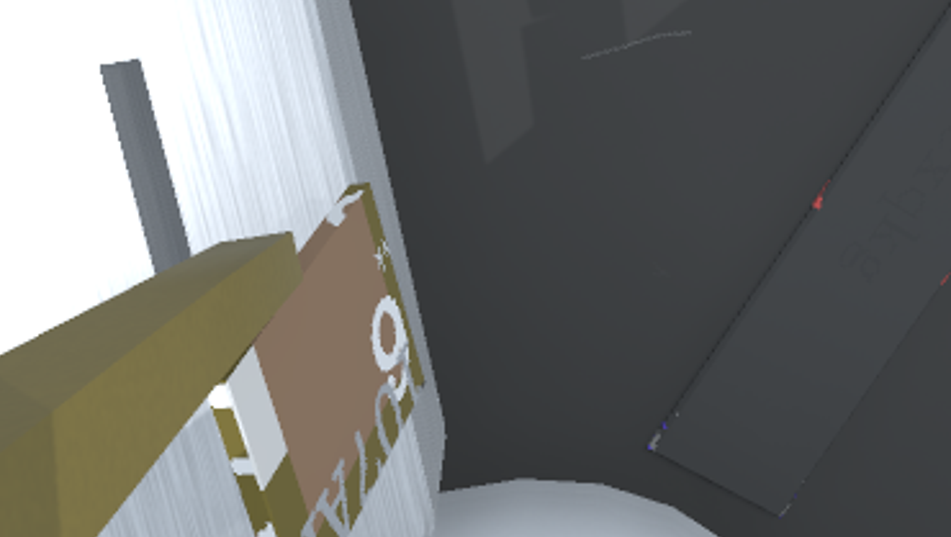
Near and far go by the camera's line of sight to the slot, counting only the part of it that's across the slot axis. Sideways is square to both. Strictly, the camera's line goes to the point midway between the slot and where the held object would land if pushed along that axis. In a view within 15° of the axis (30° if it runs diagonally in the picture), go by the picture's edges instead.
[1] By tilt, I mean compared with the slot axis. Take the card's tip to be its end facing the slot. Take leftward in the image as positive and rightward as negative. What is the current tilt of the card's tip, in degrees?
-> -8°

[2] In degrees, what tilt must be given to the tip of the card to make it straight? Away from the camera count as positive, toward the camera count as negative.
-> +15°

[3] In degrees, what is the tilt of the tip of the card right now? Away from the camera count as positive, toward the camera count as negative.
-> -15°

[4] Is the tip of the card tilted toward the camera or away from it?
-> toward

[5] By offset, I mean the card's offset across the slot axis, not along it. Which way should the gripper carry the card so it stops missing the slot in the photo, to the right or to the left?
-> It should carry it to the left.

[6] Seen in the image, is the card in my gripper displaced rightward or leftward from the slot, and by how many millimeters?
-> Rightward, 25.7 mm
